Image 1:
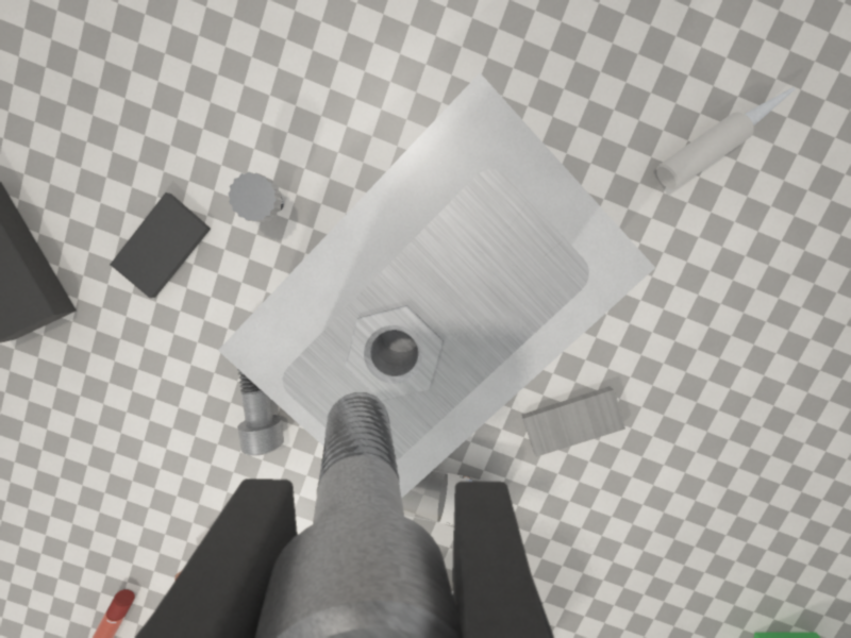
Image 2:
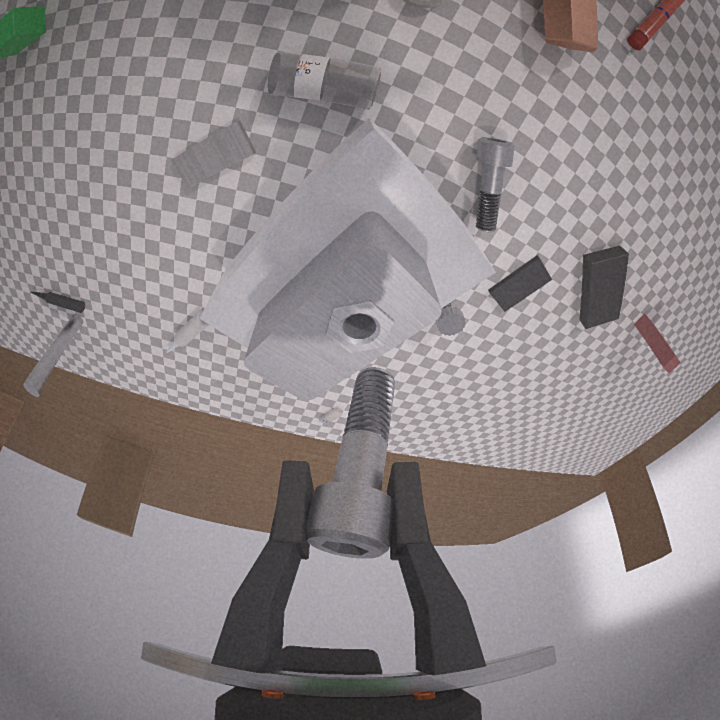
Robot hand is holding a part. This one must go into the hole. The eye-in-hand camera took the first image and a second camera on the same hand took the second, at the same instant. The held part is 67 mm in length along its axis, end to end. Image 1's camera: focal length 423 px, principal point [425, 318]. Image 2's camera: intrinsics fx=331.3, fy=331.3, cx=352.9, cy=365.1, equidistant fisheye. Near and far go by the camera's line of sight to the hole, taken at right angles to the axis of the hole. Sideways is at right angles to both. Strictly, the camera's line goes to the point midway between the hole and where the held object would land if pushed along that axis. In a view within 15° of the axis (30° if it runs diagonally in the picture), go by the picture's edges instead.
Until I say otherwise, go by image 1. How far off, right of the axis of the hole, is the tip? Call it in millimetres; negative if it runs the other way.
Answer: -3.1
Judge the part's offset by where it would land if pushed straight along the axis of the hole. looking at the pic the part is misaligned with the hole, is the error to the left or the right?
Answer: to the left
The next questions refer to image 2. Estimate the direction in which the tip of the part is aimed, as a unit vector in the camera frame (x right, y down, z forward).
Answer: [0.17, -0.69, 0.71]
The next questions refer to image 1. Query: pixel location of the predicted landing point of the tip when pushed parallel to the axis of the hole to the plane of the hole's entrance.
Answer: [377, 374]
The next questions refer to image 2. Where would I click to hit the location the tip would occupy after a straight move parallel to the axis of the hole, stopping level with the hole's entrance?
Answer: [372, 318]
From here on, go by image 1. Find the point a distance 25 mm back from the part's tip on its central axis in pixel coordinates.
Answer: [358, 476]
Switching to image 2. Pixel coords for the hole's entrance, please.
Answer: [359, 329]
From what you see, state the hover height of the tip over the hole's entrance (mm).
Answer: 38.3
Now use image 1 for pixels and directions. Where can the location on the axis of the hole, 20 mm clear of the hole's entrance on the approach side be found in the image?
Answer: [388, 372]
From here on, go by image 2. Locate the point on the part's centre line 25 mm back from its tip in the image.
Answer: [366, 431]
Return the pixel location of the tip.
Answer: [375, 380]
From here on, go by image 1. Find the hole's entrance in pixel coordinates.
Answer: [393, 354]
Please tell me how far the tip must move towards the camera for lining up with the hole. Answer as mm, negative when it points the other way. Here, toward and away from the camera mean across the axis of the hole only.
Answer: 8.7
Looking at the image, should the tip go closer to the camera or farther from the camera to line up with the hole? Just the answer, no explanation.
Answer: closer
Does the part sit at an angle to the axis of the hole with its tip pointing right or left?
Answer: left
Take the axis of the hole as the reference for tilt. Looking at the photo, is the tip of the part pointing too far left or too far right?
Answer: It's pointing too far left.
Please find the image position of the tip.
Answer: [358, 419]
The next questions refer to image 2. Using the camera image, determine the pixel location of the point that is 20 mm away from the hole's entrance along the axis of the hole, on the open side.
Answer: [359, 359]
